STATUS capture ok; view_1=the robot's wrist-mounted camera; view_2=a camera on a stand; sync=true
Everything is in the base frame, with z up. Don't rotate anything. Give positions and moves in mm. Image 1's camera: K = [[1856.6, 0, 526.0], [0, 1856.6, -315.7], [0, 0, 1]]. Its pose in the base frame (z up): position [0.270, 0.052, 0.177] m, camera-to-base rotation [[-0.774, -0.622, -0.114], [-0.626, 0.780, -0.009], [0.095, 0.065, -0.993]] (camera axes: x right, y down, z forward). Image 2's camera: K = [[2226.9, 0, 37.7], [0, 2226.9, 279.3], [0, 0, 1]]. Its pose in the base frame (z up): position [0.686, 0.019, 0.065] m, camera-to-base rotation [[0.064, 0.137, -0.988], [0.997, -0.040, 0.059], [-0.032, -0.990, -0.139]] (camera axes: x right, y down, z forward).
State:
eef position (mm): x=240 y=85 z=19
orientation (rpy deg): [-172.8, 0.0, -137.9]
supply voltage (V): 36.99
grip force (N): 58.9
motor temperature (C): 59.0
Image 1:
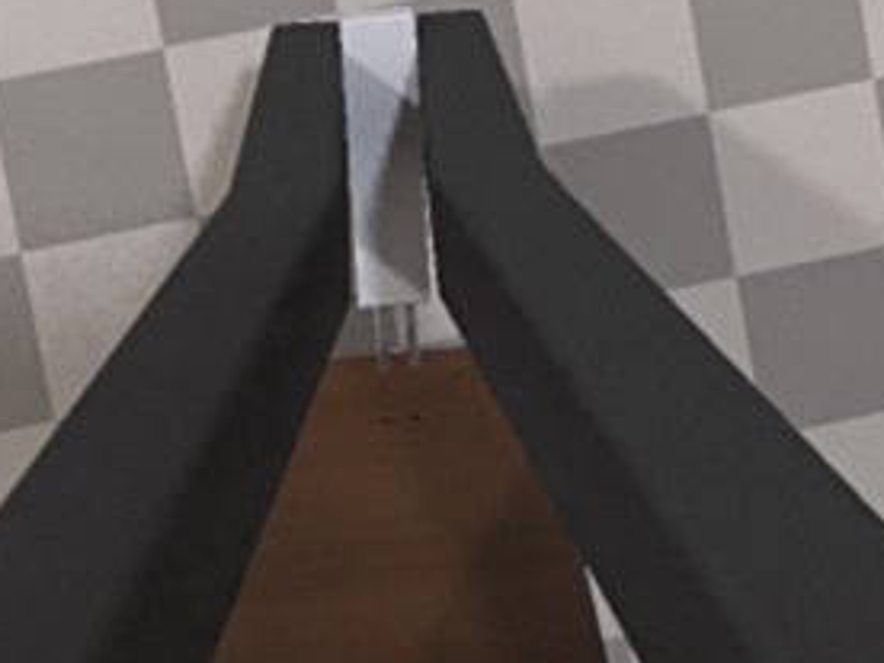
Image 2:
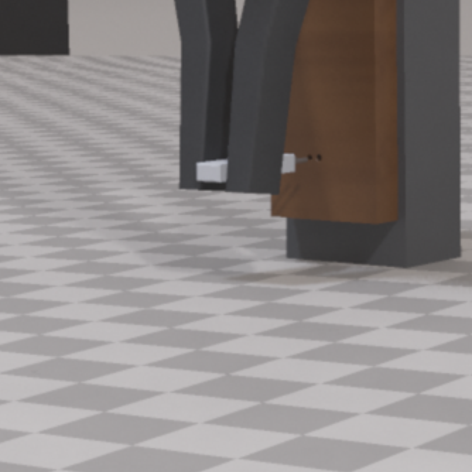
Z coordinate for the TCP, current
19
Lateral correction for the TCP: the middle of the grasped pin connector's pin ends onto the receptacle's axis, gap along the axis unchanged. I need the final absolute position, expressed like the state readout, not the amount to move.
x=240 y=85 z=19
